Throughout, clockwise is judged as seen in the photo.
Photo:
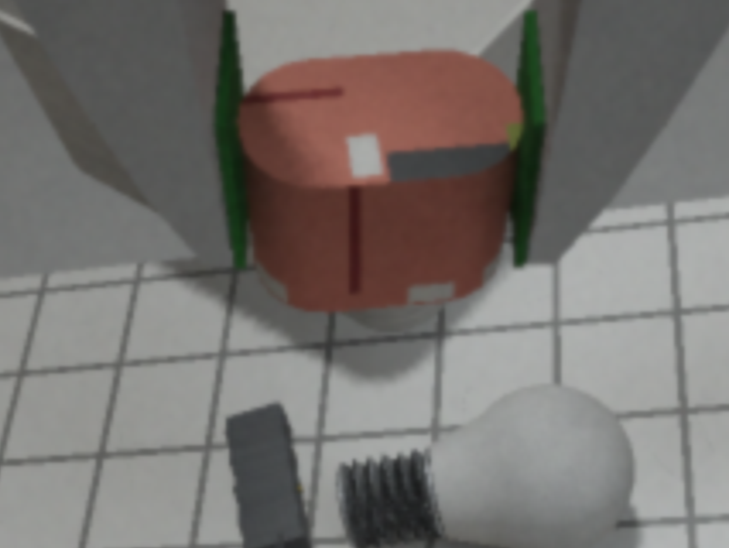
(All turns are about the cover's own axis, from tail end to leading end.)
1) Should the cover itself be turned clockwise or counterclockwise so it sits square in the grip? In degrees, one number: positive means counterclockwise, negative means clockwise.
-7
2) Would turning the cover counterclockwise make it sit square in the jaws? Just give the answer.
no
